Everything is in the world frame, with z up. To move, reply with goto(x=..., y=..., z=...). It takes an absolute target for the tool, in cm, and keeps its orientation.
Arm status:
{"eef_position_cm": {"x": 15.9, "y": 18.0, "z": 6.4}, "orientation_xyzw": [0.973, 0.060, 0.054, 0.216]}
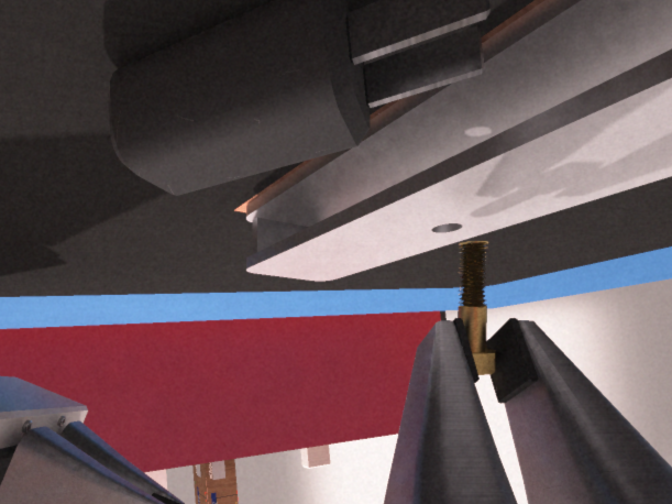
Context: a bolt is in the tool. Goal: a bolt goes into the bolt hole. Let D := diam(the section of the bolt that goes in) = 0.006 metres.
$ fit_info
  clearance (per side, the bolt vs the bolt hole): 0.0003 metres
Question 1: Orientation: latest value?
[0.973, 0.060, 0.054, 0.216]
